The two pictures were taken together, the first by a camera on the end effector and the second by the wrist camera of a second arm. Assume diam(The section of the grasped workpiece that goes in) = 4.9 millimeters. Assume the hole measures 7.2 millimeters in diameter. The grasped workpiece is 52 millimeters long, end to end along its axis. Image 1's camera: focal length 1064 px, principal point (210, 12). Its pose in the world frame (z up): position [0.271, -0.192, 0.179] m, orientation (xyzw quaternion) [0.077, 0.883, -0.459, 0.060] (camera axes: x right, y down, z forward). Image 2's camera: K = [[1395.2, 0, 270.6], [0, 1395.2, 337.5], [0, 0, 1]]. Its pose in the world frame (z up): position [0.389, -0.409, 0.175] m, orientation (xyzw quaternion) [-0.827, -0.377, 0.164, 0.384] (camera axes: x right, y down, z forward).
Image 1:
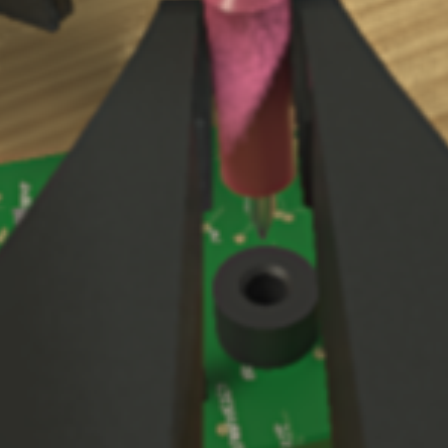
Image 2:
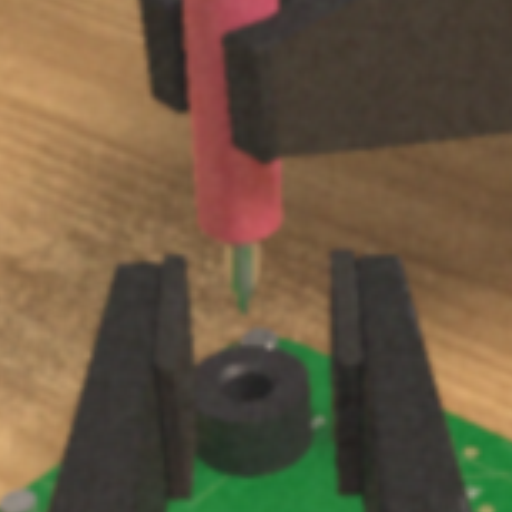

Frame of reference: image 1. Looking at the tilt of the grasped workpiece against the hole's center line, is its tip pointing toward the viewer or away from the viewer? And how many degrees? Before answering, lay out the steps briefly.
If it were straight, the grasped workpiece would be seen about 44° from end-on
It's seen about 41° from end-on
Its tail end leans 44 - 41 = 3° toward the viewer, so its tip points away from the viewer
=> 3 degrees away

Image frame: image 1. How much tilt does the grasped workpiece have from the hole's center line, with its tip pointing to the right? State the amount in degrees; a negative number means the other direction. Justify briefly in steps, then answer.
Tip at (263, 239)
30 mm back along its center line: (253, 99)
If it were straight, that would be at (257, 93)
The difference has a component of 3.9 px to the left
At about 6.9 px/mm, that's 3.9 / 6.9 = 0.6 mm
Its tail end leans asin(0.6 / 30) = 1° that way, so its tip points to the right
=> 1
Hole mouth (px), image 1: (265, 285)
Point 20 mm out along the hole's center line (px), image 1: (262, 198)
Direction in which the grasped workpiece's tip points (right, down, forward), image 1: [0.08, 0.80, 0.60]
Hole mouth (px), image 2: (247, 381)
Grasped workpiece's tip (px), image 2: (243, 315)
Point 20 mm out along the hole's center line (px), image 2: (234, 265)
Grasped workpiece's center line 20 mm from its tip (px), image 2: (238, 189)
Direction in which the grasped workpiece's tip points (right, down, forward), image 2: [0.02, 0.82, 0.58]
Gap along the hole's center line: 11.5 mm
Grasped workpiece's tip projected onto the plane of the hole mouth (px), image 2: (250, 380)
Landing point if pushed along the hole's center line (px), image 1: (265, 287)
